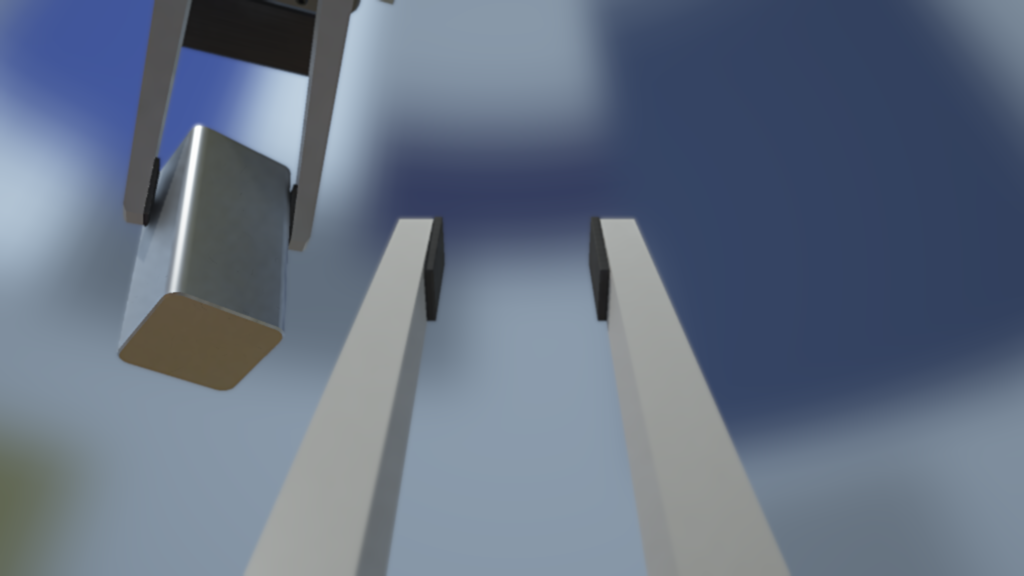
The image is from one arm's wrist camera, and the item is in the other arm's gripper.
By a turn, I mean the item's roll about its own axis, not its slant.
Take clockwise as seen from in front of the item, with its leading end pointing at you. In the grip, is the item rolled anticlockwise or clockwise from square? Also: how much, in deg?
clockwise, 21.0 degrees
